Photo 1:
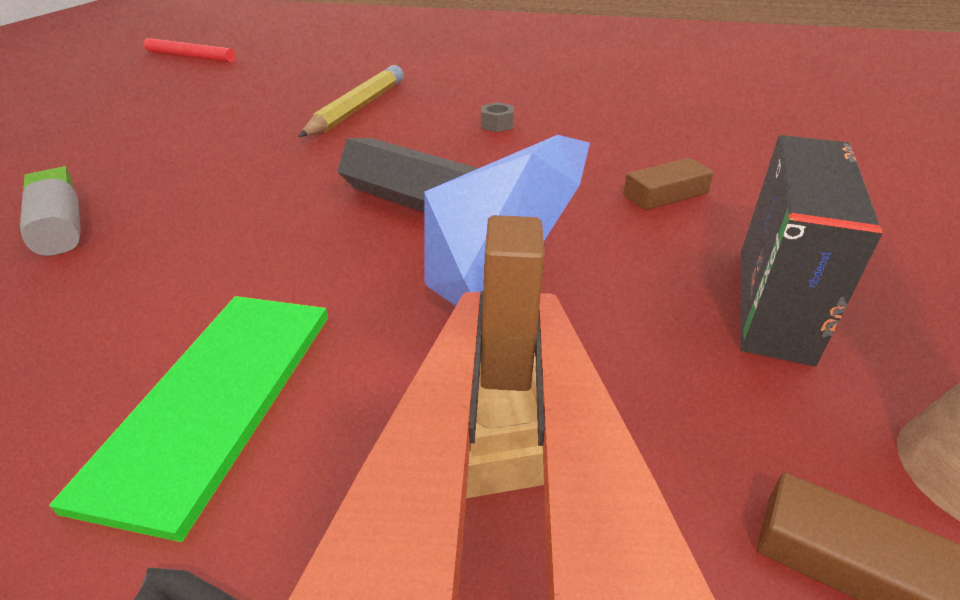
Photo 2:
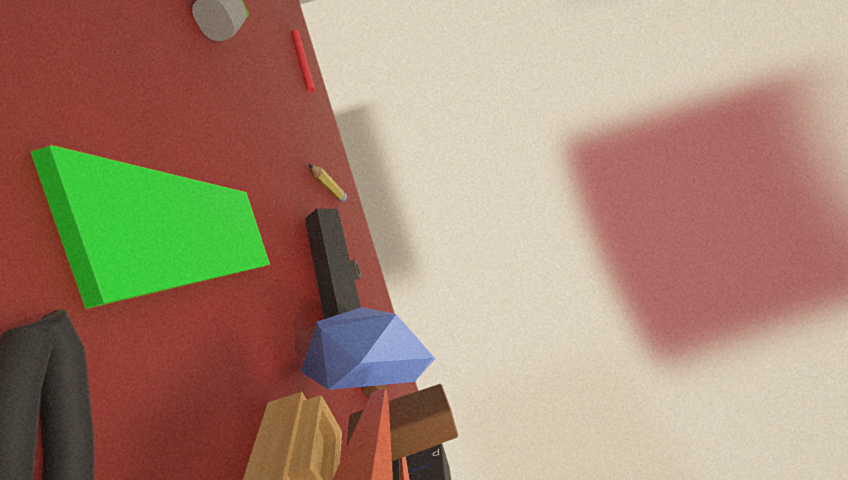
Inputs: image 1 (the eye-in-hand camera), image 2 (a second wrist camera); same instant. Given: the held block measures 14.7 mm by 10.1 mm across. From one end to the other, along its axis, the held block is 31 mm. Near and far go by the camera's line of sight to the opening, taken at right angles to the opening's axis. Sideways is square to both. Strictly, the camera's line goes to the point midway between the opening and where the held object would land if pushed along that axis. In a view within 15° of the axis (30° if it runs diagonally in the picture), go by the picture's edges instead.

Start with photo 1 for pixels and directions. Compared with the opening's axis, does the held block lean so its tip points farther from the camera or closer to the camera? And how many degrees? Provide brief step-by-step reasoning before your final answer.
If it were straight, the held block would be seen about 45° from end-on
It's seen about 49° from end-on
Its back end leans 49 - 45 = 4° farther from the camera, so its tip points closer to the camera
So: closer, 4°
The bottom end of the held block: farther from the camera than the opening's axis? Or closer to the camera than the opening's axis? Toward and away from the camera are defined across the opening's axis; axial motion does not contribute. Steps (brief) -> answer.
Photo 1: tip at (506, 367), opening at (504, 387)
Photo 2: tip at (352, 442), opening at (329, 446)
Let g be the gap along the axis, d the offset away from photo 1's camera, and s the offset to the right in photo 1
s ≈ 0.3 mm
In photo 1 it looks 4.2 mm out along the axis: 0.68 g + 0.74 d = 4.2
In photo 2 it looks 6.8 mm out along the axis: 0.94 g + 0.27 d + 0.21 s = 6.8
Solving: g = 7.5 mm, d = -1.2 mm
So: closer
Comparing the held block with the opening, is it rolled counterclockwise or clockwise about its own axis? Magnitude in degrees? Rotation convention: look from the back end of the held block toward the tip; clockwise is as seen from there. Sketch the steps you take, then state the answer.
Across its tip, its midline runs from (484, 366) to (528, 368)
Matched to the opening, that would run from (484, 369) to (527, 365)
So it's rolled about 14° clockwise
So: clockwise, 14°
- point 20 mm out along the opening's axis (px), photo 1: (505, 317)
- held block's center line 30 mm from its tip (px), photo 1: (514, 239)
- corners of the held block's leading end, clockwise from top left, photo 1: (485, 345), (527, 347), (528, 391), (482, 388)
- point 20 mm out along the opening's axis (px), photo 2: (391, 426)
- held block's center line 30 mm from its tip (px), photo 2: (445, 409)
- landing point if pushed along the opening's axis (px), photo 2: (328, 450)
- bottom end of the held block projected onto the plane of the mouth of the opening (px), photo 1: (505, 391)
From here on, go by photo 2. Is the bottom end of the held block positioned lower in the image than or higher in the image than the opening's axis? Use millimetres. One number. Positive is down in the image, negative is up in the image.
1.0
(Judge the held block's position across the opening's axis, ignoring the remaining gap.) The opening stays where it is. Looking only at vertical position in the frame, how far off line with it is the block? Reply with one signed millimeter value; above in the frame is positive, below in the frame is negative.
-1.0 mm
